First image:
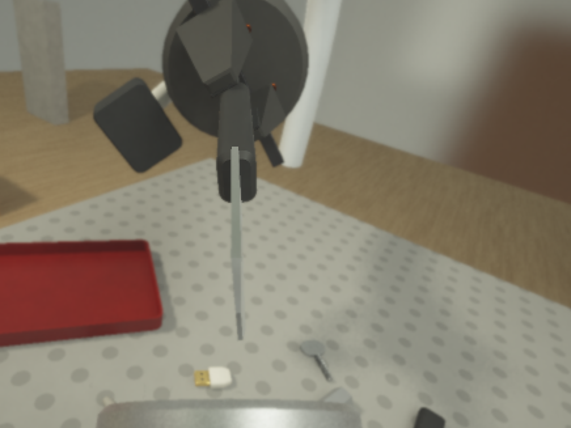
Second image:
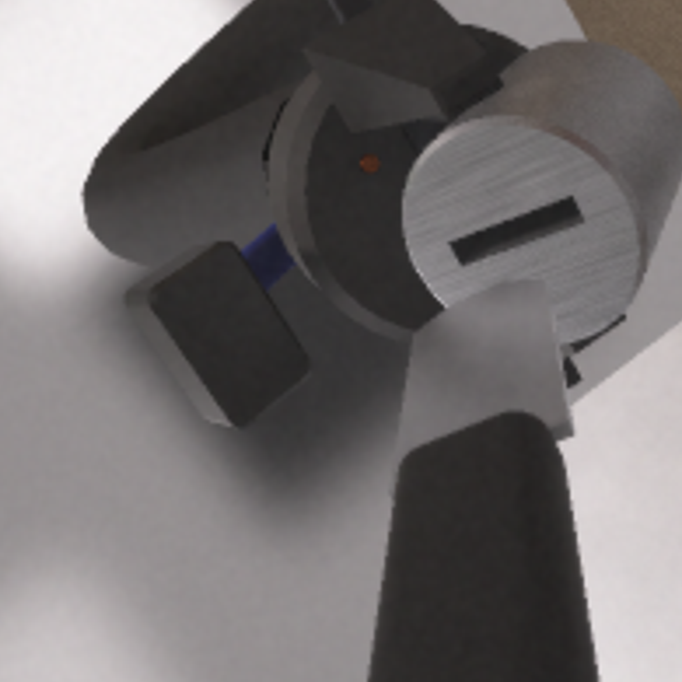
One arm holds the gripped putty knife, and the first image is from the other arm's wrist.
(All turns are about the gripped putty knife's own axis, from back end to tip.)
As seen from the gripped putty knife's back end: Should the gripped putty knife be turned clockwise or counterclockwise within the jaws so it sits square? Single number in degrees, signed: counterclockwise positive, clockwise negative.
-24.2
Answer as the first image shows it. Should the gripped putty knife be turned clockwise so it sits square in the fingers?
no
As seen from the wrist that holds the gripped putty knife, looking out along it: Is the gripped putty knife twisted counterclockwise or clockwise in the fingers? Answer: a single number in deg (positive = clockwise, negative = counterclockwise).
-24.2
